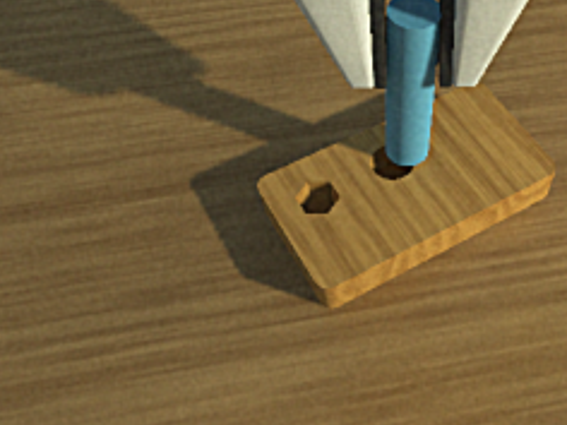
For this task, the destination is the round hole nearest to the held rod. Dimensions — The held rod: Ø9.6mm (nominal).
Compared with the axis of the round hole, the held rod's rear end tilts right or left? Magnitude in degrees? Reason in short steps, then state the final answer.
Bottom at [406, 149]
30 mm back along its center line: [412, 40]
If it were straight, that would be at [408, 40]
The difference has a component of 4.5 px right
At about 5.47 px/mm, that's 4.5 / 5.47 = 0.8 mm
Its rear end leans asin(0.8 / 30) = 2° that way, so its bottom points left
=> Right, 2°

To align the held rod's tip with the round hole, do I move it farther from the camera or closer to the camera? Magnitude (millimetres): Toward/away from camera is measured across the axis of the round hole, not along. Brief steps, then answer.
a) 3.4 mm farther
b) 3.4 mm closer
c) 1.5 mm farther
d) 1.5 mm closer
Bottom at [406, 149], round hole at [392, 161]
Gap along the axis ≈ 0.3 mm
Pushed straight in, it lands at [406, 150]
Its miss has a component of 11.9 px farther from the camera
Scale that way ≈ 3.51 px/mm
Offset = 11.9 / 3.51 = 3.4 mm
=> b

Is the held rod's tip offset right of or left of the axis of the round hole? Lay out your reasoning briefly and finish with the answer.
Bottom at [406, 149], round hole at [392, 161]
Gap along the axis ≈ 0.3 mm
Pushed straight in, it lands at [406, 150]
Its miss has a component of 14.5 px right
Scale that way ≈ 4.48 px/mm
Offset = 14.5 / 4.48 = 3.2 mm
=> Right
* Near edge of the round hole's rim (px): [392, 179]
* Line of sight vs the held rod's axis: 40°
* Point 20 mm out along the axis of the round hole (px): [391, 95]
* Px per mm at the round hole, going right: 4.5
